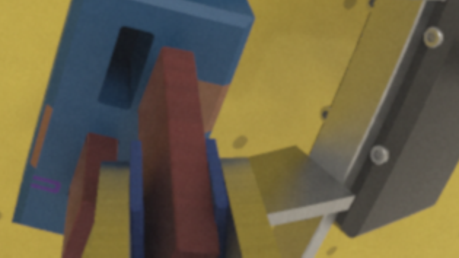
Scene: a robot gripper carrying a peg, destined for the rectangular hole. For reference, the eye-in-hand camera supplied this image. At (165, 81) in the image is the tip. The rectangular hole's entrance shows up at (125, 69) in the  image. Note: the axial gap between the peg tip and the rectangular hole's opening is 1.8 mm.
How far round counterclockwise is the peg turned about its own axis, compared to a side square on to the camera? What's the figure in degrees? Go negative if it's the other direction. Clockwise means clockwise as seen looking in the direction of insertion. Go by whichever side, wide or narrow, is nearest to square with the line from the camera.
-20
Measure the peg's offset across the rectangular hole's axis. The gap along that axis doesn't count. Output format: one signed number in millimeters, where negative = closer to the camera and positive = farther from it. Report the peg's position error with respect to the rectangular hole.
1.7
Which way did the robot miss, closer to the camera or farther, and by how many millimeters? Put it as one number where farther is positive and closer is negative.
+1.7 mm
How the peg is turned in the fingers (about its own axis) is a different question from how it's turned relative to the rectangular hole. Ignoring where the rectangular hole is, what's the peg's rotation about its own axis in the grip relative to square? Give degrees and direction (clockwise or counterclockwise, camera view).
16° clockwise
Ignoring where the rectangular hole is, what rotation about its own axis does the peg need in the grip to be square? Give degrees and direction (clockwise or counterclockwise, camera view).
16° counterclockwise
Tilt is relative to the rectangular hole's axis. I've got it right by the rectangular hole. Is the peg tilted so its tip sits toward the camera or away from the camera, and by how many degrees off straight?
Tip toward the camera, 13°
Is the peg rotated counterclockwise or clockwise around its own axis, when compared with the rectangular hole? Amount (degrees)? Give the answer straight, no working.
Counterclockwise, 1°
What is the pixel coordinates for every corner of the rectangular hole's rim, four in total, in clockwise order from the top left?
(121, 24), (155, 33), (129, 110), (96, 102)
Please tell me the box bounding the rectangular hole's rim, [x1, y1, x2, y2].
[96, 24, 155, 110]
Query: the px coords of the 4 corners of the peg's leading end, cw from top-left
(161, 44), (194, 51), (167, 115), (137, 110)
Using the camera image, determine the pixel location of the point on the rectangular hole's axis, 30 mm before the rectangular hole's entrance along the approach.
(124, 179)
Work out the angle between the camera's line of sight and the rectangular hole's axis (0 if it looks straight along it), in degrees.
27°
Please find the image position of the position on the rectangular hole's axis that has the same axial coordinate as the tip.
(125, 74)
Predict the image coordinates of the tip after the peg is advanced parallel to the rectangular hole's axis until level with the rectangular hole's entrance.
(164, 76)
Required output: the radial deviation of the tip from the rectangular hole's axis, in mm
6.4 mm
